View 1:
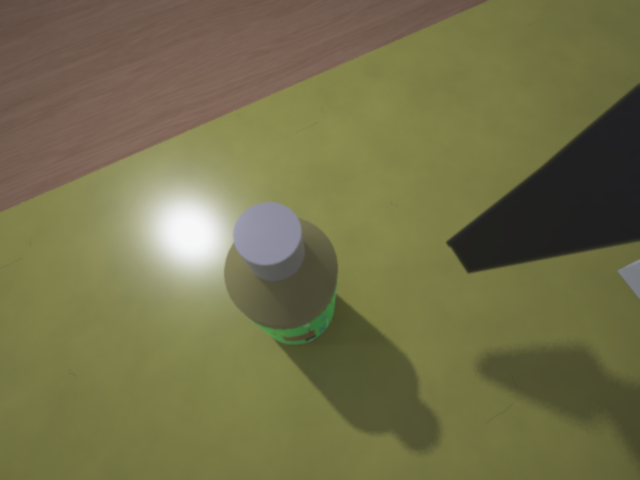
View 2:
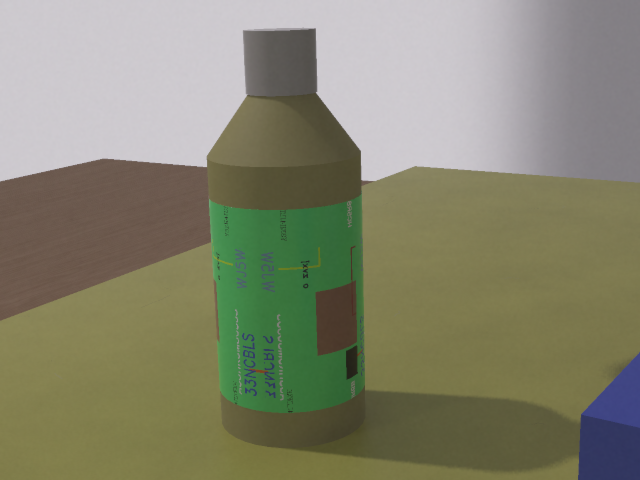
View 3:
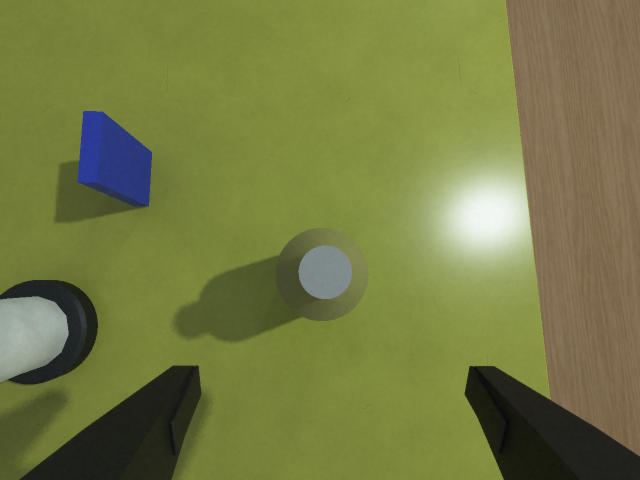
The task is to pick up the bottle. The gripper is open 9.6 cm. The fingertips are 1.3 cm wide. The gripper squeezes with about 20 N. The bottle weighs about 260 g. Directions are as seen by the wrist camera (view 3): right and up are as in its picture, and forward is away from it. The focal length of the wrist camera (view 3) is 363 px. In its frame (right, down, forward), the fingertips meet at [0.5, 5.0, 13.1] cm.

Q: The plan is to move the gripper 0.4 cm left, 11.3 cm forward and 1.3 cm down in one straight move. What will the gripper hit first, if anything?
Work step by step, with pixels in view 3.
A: Path of the gripper's tip: [334, 379] to [322, 333]
Height above the table: 21.5 cm to 10.1 cm
Nothing is in the way.
Answer: Nothing

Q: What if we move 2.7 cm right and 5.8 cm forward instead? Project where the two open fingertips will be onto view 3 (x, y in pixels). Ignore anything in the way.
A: [290, 336] and [474, 337]

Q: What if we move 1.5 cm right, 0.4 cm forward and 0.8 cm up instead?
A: [245, 354] and [502, 355]

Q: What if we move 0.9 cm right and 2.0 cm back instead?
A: [209, 405] and [523, 405]

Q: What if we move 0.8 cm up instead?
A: [200, 357] and [466, 358]

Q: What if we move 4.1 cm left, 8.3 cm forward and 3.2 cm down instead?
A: [177, 379] and [341, 379]

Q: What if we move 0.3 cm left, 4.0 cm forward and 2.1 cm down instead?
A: [221, 391] and [425, 391]

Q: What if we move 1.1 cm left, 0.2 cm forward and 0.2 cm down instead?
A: [171, 382] and [433, 382]

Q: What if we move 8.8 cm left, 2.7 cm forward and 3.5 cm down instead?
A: [16, 436] and [241, 435]
